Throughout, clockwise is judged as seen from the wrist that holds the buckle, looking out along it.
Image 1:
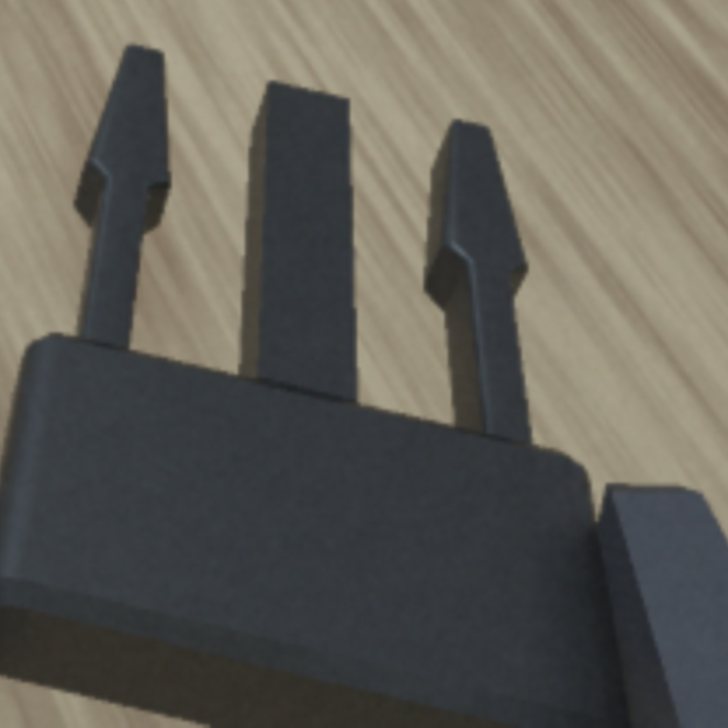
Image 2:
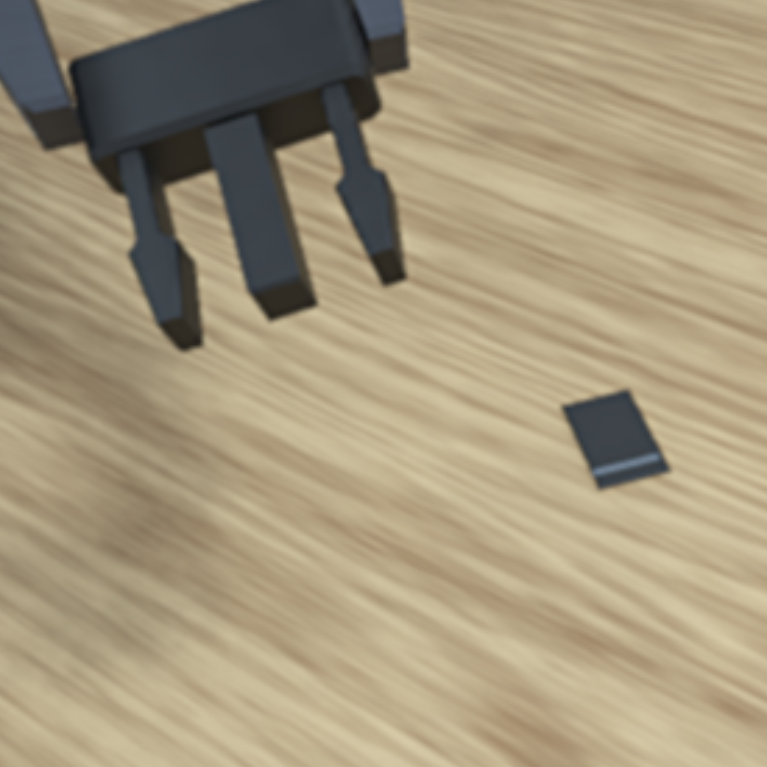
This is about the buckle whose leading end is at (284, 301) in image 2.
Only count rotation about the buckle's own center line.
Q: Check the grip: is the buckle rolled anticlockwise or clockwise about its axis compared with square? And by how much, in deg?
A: clockwise, 11.8°
